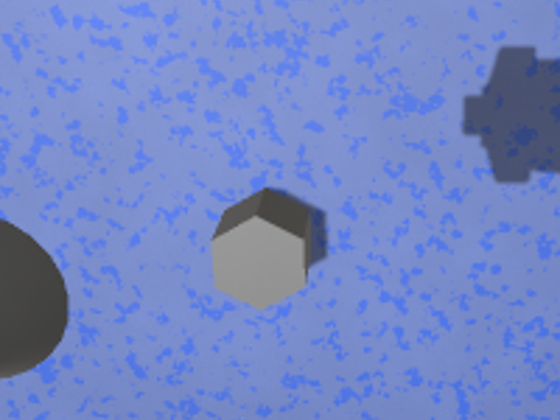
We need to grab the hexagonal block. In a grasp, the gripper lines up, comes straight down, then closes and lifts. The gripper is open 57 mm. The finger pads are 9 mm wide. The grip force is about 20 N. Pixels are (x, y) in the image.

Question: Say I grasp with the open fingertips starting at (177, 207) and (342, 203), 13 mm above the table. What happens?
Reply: It slips out as the fingers close.
